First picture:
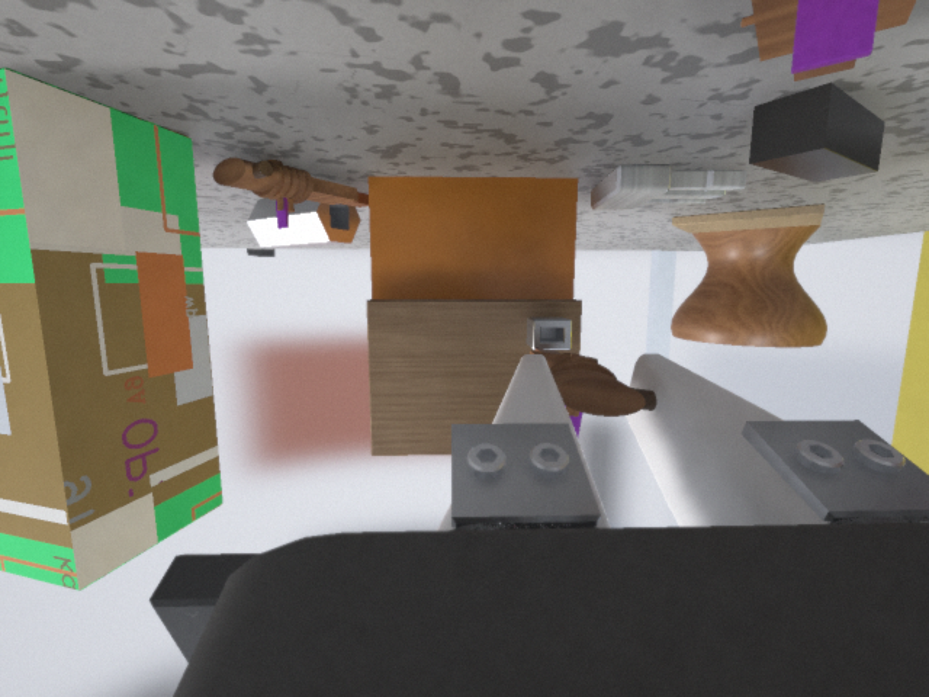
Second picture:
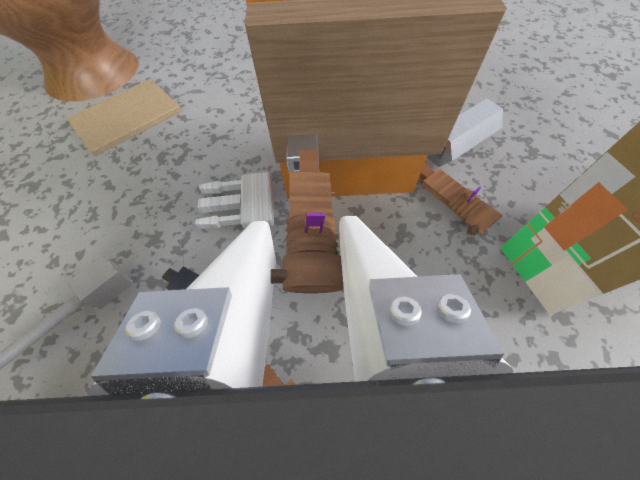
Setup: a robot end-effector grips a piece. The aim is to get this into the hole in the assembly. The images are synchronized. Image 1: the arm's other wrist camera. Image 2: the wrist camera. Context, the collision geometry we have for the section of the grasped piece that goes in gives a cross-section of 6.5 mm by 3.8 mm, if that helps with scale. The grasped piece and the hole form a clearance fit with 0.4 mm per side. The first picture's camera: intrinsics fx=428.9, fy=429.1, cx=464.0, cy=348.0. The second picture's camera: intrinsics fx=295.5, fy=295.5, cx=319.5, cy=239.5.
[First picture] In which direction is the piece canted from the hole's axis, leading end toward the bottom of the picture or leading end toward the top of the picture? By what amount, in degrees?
0 degrees
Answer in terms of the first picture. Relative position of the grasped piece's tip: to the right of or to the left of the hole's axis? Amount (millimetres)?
Left, 2 mm
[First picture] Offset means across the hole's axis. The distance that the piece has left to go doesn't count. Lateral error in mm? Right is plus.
-2 mm
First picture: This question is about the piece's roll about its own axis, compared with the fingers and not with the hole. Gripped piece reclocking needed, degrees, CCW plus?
+8°
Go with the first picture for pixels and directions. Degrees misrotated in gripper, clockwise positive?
+8°
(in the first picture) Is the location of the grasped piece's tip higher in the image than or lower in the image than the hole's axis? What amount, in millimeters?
Lower, 6 mm
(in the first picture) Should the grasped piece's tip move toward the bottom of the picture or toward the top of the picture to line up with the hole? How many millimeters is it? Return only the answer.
Up, 6 mm
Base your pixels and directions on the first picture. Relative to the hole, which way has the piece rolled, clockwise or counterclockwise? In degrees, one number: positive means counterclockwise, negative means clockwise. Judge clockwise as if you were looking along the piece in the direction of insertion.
-8
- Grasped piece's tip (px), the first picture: (544, 355)
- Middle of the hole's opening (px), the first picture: (552, 335)
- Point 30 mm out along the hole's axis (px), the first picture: (581, 349)
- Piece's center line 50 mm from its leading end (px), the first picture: (598, 396)
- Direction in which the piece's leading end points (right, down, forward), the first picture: [-0.03, -0.15, 0.99]
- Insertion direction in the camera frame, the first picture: [-0.03, -0.15, 0.99]
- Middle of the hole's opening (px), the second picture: (303, 165)
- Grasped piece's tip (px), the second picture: (308, 153)
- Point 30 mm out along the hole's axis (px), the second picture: (305, 233)
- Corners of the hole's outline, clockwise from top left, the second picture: (293, 162), (312, 161), (313, 169), (294, 170)
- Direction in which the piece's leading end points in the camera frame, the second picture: [-0.05, -0.87, 0.48]
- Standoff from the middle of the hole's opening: 0 mm
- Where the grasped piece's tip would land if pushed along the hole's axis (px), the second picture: (308, 153)
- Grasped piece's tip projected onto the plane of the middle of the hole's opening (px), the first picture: (544, 354)
